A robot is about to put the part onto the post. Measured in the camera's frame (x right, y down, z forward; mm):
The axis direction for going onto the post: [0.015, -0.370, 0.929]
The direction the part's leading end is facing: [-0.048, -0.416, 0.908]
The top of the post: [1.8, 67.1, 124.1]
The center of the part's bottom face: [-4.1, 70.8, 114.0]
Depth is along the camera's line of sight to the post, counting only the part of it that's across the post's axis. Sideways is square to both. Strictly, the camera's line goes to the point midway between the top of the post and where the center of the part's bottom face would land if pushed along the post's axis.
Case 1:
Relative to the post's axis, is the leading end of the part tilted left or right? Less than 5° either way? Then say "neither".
neither
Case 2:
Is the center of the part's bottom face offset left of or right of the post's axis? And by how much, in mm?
left, 5.8 mm
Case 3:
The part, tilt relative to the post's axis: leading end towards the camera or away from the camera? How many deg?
towards, 2.8°
